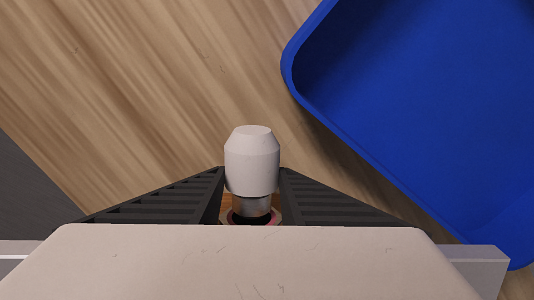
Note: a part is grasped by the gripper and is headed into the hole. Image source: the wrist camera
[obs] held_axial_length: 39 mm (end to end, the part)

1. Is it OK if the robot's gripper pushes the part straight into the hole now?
Yes. It's lined up and straight, so push it straight in.
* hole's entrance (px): (251,216)
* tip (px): (251,211)
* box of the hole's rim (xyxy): [231, 206, 271, 228]
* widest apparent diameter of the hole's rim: 40 px
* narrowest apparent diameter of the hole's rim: 22 px
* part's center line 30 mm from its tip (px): (252,150)
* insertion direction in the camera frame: [-0.03, 0.95, 0.32]
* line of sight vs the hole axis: 58 degrees
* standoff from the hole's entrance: 2.7 mm
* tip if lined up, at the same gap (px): (251,211)
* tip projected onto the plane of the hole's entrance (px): (251,216)
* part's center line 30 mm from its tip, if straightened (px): (252,150)
